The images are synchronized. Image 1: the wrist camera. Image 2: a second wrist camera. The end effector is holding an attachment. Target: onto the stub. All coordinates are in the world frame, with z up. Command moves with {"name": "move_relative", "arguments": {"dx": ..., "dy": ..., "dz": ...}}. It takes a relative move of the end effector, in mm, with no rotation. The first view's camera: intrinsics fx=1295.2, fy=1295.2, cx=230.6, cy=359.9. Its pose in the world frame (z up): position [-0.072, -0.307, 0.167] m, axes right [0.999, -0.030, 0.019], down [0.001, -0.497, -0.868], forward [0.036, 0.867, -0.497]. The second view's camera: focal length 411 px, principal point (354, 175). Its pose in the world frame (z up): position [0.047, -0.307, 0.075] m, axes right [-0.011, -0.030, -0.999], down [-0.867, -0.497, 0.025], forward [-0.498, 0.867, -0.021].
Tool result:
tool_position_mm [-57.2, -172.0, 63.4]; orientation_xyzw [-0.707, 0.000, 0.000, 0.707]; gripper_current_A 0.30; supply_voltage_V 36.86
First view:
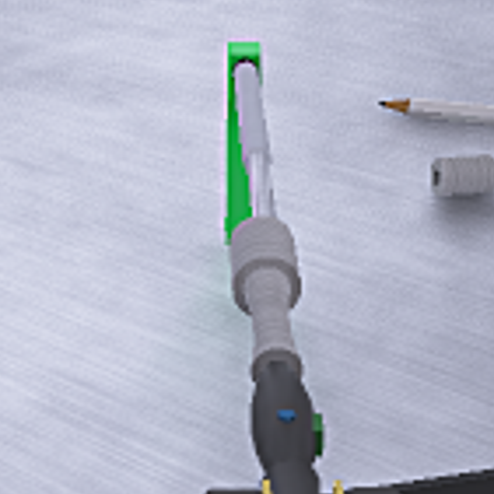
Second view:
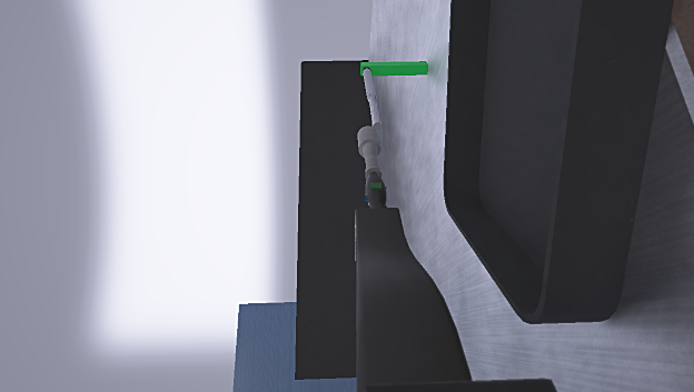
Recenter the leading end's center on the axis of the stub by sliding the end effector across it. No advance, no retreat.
{"name": "move_relative", "arguments": {"dx": 2.3, "dy": 0.0, "dz": -6.5}}
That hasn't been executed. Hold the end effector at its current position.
{"name": "move_relative", "arguments": {"dx": 0.0, "dy": 0.0, "dz": 0.0}}
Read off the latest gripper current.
0.30 A
